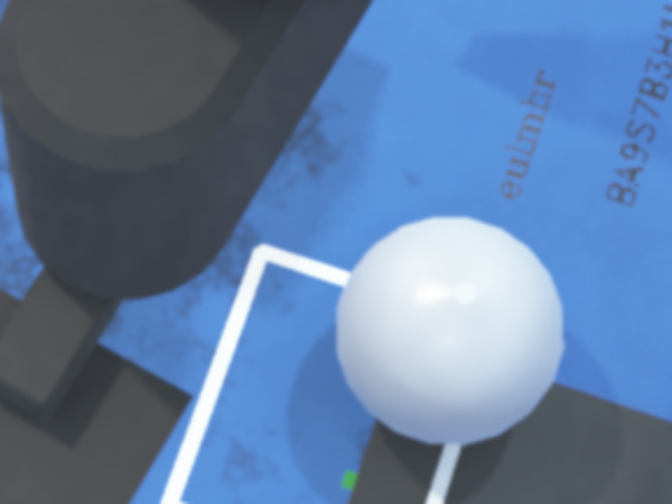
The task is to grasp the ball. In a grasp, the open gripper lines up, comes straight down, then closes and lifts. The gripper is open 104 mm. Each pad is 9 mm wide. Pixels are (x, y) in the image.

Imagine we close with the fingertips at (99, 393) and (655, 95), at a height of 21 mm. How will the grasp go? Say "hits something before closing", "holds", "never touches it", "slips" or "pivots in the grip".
slips
